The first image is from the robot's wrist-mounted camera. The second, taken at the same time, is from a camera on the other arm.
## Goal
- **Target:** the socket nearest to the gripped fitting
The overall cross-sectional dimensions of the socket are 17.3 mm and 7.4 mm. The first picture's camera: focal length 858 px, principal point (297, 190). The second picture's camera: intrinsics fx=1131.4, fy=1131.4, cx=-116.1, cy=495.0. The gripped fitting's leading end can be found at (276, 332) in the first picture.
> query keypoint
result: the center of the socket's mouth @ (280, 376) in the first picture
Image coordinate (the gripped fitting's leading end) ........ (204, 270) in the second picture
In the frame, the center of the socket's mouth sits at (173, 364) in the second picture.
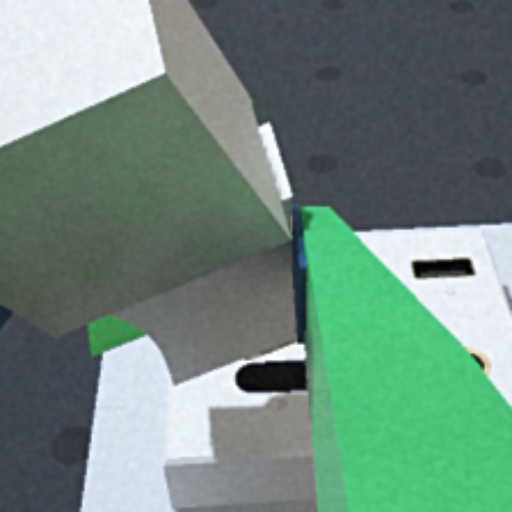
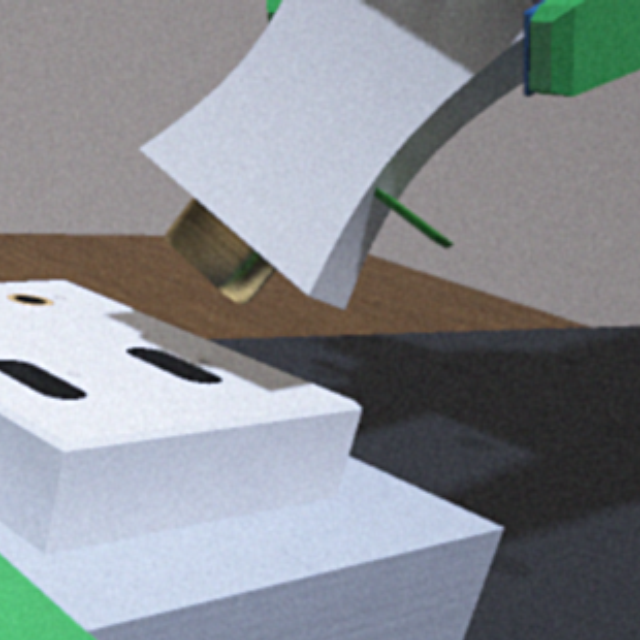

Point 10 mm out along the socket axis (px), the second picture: (187, 298)
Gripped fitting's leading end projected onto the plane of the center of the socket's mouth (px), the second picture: (183, 365)
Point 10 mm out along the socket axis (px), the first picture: (279, 340)
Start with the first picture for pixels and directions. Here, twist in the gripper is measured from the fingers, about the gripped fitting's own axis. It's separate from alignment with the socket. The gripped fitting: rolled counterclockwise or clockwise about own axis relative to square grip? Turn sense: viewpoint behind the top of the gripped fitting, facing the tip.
Counterclockwise
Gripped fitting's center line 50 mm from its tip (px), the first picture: (143, 199)
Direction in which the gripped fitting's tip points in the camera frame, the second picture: [-0.52, 0.72, 0.46]
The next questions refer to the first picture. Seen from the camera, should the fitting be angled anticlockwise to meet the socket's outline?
No
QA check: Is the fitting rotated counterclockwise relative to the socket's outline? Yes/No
Yes
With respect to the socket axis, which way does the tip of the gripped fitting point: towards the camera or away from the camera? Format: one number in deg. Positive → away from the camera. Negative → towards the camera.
20
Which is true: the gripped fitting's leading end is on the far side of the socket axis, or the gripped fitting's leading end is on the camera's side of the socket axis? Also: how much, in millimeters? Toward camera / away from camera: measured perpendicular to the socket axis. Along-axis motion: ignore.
Camera's side, 1.7 mm
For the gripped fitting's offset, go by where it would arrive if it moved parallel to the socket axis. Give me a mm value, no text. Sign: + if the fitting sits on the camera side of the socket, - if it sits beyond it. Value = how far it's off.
1.7
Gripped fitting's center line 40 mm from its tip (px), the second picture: (409, 14)
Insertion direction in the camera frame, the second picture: [-0.10, 0.91, 0.41]
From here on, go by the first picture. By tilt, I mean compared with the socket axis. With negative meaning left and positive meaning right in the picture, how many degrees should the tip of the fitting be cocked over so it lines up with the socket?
-19°
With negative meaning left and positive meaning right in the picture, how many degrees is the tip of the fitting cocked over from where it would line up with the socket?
19°
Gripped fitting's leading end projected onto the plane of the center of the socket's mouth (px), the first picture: (279, 383)
